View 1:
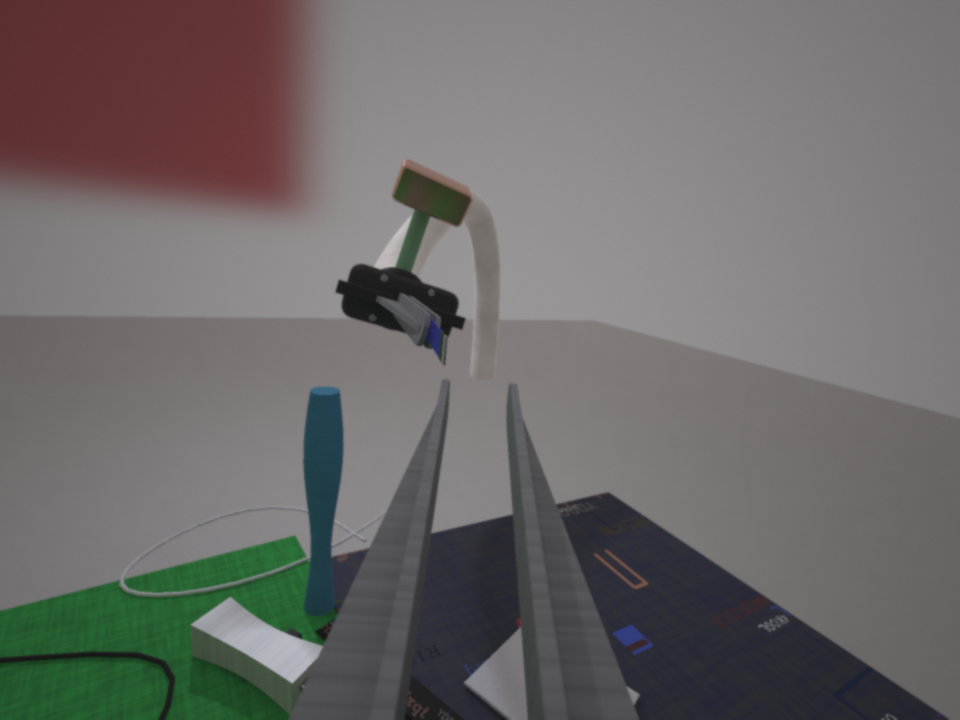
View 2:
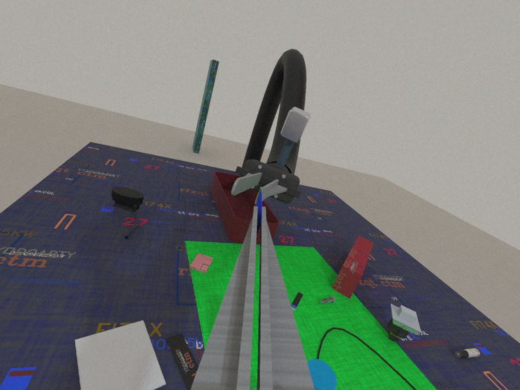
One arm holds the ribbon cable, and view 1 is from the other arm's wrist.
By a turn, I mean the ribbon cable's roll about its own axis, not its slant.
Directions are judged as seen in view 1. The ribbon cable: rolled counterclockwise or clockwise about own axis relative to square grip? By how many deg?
13.1° counterclockwise
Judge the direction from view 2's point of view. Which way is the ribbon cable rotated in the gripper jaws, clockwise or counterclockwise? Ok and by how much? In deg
13.1° clockwise
